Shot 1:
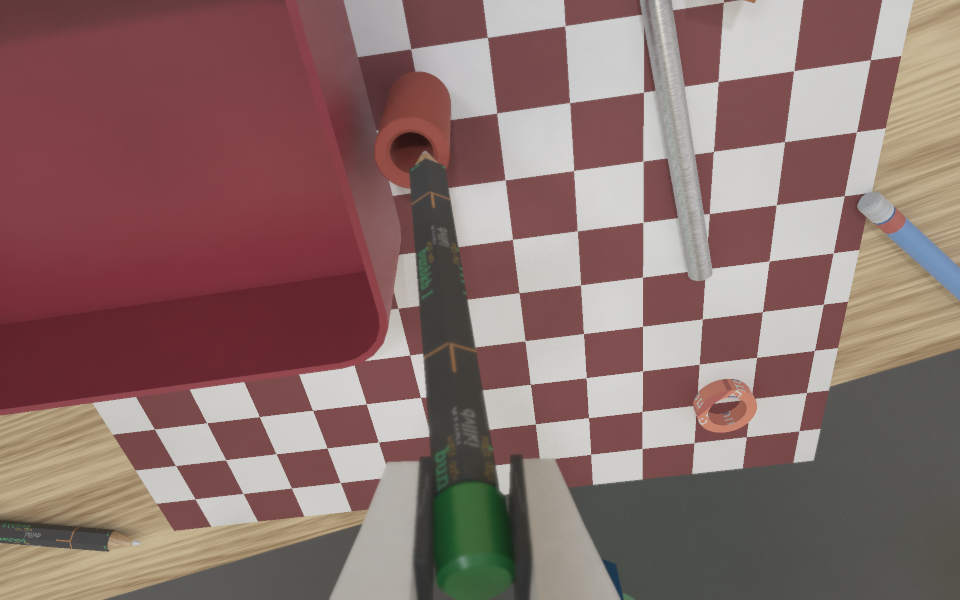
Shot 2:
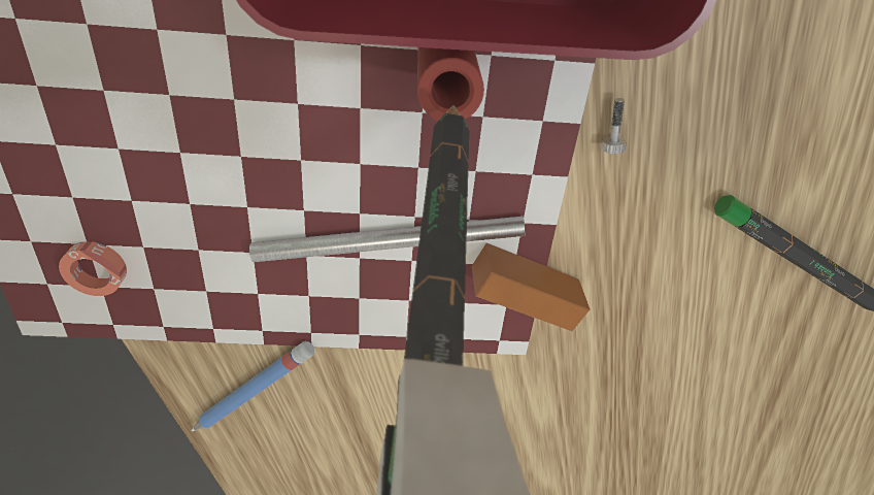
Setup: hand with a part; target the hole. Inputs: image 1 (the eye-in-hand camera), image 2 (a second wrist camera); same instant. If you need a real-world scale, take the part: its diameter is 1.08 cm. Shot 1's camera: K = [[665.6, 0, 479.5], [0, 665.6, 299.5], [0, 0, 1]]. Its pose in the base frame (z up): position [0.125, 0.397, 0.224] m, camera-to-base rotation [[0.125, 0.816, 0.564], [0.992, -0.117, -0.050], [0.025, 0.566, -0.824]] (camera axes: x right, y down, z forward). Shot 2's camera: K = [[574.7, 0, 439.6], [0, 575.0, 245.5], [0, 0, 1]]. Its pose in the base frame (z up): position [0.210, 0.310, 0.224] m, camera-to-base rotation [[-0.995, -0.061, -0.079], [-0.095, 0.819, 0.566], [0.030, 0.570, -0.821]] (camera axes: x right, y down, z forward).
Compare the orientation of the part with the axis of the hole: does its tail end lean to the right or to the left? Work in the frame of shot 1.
Right

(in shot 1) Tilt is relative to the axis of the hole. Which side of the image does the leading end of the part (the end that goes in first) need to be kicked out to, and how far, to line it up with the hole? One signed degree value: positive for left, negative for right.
-5.9°

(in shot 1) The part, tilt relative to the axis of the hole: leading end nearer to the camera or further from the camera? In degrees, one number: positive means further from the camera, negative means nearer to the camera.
-2.6

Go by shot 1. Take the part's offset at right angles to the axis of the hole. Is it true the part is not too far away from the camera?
Yes

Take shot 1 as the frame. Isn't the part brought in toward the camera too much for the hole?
Yes
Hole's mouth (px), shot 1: (411, 154)
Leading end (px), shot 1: (425, 152)
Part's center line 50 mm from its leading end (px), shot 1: (437, 252)
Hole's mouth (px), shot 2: (450, 91)
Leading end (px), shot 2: (453, 107)
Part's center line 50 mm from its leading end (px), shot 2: (446, 195)
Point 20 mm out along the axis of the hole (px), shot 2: (454, 115)
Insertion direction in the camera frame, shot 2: [-0.03, -0.57, 0.82]
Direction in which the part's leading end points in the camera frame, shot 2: [0.05, -0.63, 0.77]
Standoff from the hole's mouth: 2 mm
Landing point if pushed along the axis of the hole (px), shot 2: (452, 104)
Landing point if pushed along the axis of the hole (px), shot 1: (425, 149)
